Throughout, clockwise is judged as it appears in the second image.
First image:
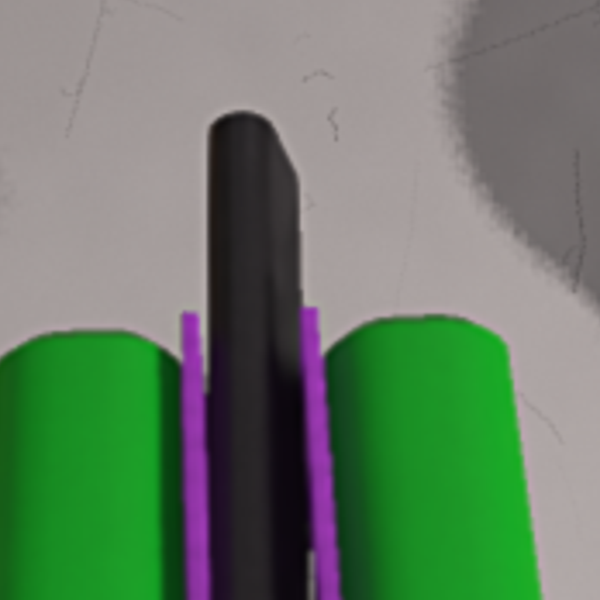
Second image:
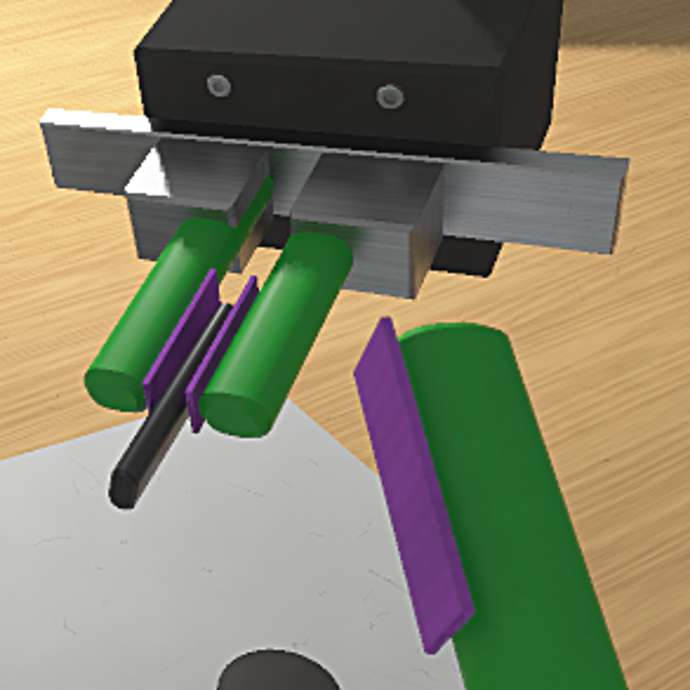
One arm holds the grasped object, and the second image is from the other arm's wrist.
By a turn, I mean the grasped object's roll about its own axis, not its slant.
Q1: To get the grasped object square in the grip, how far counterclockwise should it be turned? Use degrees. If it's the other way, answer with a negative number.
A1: 17

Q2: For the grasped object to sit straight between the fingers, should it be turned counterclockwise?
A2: yes
